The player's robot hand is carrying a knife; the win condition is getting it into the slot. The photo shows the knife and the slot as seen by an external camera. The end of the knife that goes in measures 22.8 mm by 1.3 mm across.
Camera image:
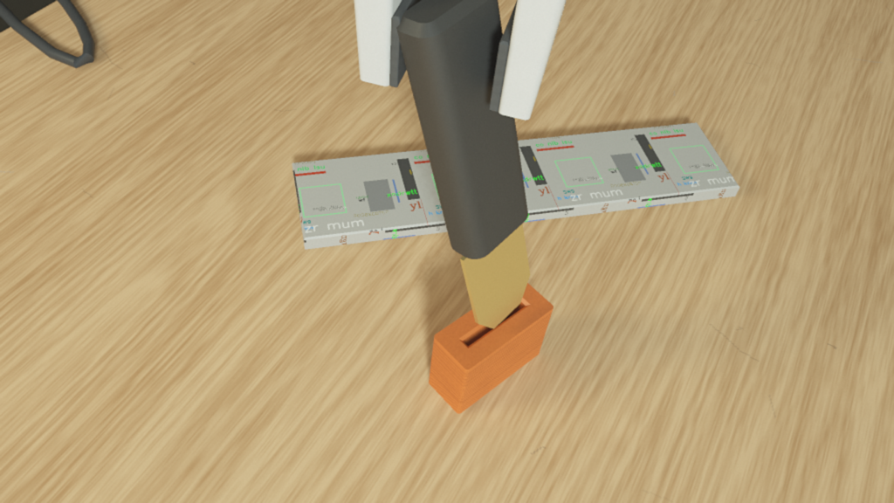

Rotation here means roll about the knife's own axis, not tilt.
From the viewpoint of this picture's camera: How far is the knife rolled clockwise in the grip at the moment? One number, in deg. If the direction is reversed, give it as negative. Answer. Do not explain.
29
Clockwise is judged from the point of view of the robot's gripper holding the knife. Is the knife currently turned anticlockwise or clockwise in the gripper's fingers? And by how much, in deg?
Clockwise, 29°
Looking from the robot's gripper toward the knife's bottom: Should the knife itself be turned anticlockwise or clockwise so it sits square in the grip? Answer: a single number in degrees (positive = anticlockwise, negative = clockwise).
29
